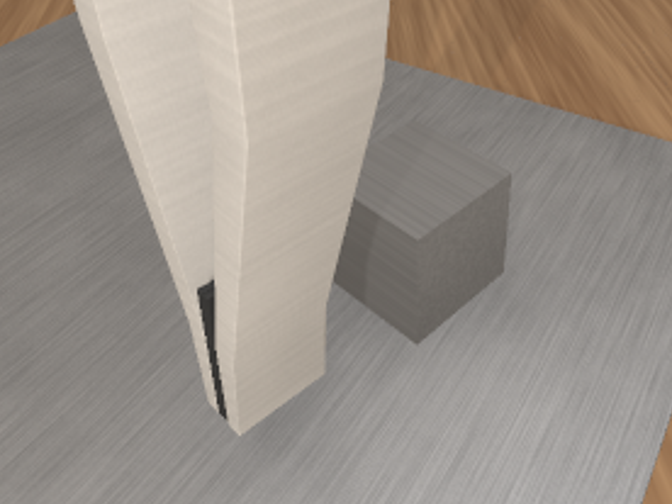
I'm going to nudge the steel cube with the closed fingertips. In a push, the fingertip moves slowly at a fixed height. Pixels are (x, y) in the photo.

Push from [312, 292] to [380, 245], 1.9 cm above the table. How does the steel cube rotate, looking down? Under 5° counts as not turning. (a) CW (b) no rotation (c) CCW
b
